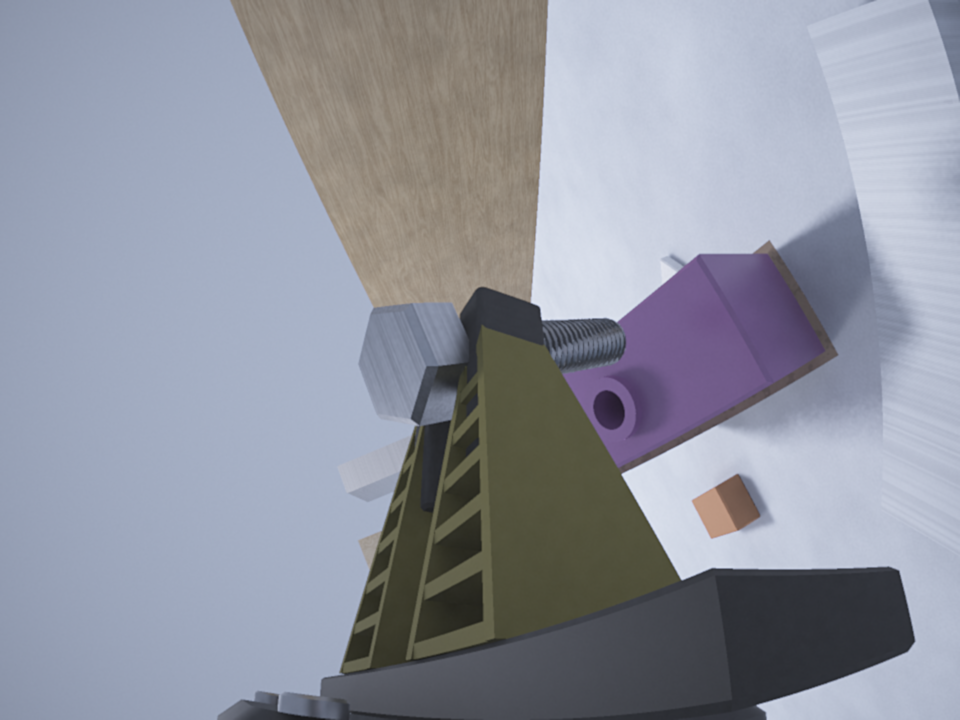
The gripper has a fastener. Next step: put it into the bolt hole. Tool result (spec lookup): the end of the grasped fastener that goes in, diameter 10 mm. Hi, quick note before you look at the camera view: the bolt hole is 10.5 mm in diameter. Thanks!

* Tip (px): (606, 341)
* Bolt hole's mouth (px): (608, 410)
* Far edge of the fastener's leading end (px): (588, 348)
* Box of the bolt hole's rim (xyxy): [593, 390, 625, 429]
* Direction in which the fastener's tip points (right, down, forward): [0.72, -0.08, 0.69]
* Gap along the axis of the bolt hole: 0.0191 m
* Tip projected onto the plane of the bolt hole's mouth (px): (657, 330)
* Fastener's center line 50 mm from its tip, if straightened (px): (386, 390)
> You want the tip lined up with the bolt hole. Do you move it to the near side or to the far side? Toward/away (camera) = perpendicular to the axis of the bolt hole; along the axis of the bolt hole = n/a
Far side
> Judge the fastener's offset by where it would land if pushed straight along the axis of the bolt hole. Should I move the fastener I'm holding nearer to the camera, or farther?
I should move it farther.
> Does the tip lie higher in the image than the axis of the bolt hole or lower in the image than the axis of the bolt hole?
Higher
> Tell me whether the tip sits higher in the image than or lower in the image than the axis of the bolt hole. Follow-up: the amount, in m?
Higher, 0.0149 m
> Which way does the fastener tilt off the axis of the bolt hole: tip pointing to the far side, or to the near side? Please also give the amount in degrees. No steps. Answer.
Far side, 7 deg
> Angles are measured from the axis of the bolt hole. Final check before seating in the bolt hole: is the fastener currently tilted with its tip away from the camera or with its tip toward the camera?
It is tilted with its tip 7° away from the camera.
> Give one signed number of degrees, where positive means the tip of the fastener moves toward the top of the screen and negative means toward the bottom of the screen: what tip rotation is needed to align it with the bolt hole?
3
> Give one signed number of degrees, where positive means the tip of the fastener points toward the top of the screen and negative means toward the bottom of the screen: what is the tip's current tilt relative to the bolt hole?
-3
